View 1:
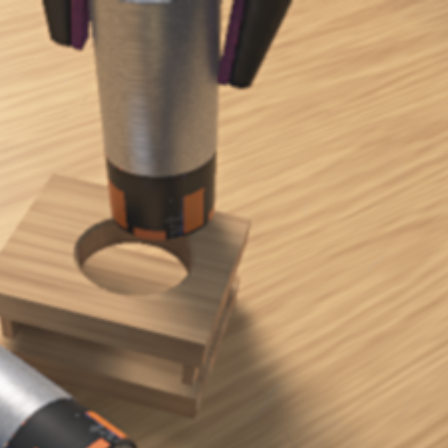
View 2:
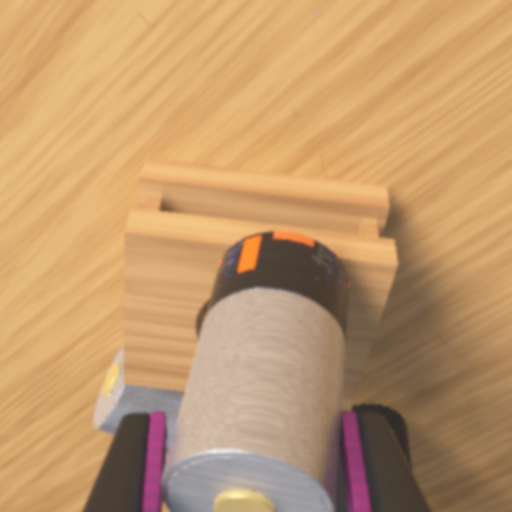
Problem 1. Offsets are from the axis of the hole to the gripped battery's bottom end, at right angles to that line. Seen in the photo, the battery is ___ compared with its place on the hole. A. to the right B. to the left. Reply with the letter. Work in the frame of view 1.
A
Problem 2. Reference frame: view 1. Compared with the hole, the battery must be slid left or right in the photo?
Left
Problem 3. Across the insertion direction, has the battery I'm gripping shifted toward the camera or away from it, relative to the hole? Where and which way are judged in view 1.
It has shifted away from the camera.
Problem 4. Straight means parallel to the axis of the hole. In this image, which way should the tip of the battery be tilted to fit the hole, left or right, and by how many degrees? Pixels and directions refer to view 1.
Left, 4.9 degrees
